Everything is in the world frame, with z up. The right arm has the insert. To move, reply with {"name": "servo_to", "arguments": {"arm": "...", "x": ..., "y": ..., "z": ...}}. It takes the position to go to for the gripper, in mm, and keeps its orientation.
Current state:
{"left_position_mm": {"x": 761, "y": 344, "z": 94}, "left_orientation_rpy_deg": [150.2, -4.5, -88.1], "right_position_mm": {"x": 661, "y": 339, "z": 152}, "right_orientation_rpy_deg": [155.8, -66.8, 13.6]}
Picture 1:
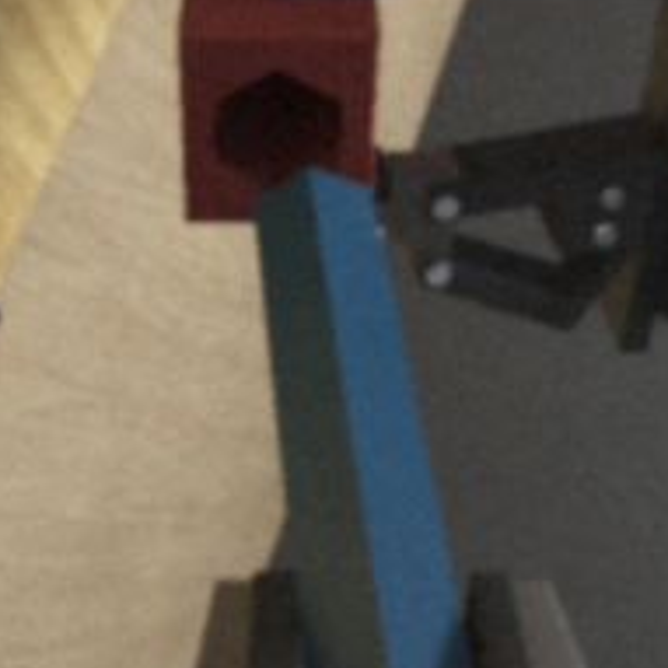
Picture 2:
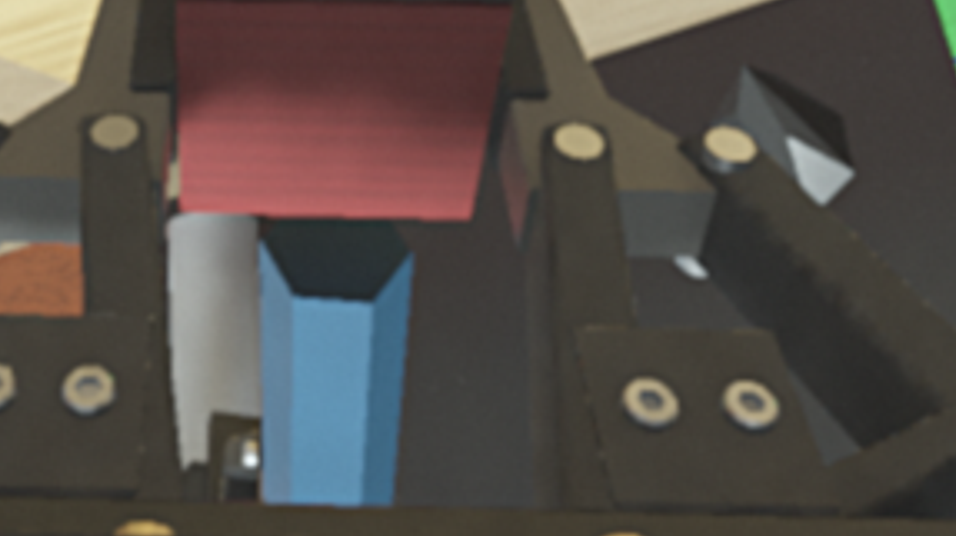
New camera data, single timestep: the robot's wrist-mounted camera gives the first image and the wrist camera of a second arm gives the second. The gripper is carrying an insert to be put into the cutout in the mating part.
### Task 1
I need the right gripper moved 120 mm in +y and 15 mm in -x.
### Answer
{"name": "servo_to", "arguments": {"arm": "right", "x": 646, "y": 459, "z": 152}}
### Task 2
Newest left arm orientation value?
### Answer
[150.2, -4.5, -88.1]
